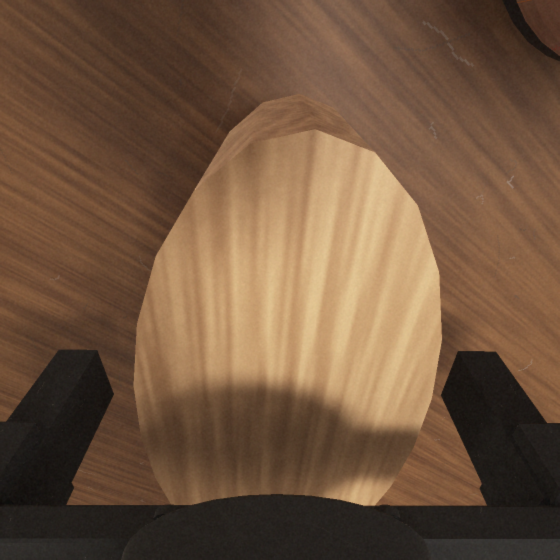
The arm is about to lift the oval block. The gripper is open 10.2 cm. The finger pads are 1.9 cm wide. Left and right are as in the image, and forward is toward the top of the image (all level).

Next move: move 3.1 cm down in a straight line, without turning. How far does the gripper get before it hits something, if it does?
About 1.9 cm
